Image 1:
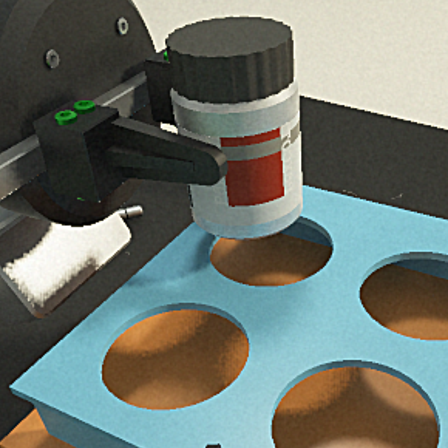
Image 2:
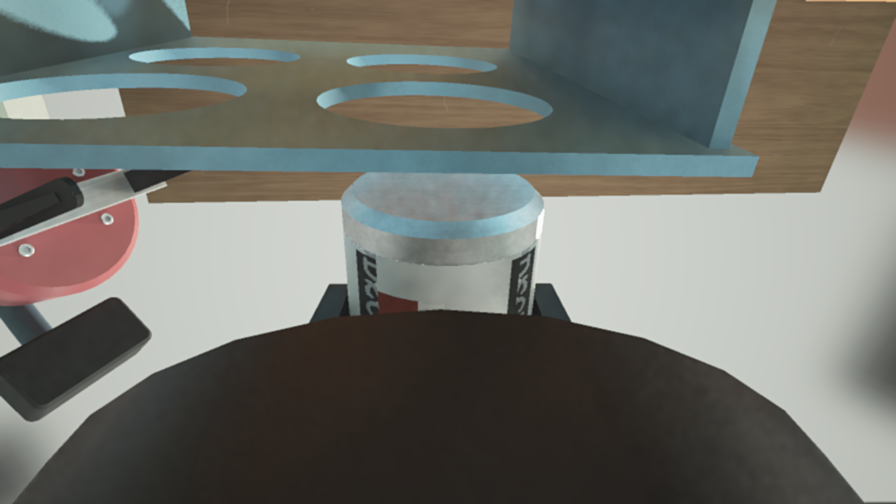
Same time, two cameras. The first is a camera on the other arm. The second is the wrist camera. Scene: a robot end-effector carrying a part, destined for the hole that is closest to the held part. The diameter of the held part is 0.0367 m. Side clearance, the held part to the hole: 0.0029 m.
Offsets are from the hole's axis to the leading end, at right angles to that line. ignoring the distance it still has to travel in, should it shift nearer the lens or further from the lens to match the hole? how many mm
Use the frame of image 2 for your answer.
further from the lens, 8.6 mm

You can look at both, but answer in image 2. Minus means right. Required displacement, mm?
1.9 mm

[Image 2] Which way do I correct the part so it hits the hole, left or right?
left

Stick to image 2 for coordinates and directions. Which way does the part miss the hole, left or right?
right
